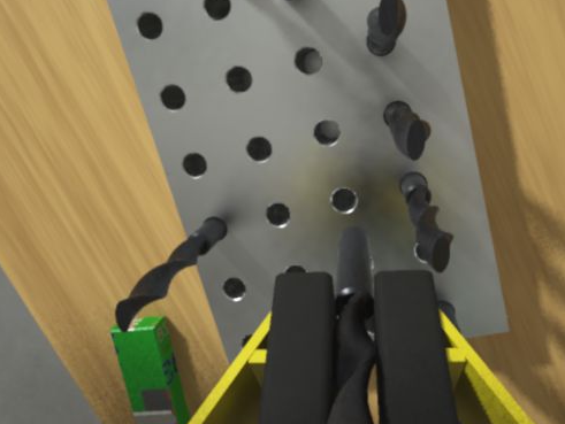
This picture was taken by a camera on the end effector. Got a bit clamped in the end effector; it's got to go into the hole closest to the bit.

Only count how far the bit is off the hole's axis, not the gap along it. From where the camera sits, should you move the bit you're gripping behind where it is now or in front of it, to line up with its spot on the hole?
In front
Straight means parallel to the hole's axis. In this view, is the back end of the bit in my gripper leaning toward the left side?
No
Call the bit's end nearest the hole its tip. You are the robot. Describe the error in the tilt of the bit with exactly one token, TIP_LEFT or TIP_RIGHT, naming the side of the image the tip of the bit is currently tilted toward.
TIP_LEFT
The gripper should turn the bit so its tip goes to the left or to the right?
So the tip goes to the right.
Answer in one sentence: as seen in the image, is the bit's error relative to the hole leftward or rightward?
Its error is rightward.
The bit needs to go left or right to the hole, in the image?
Left
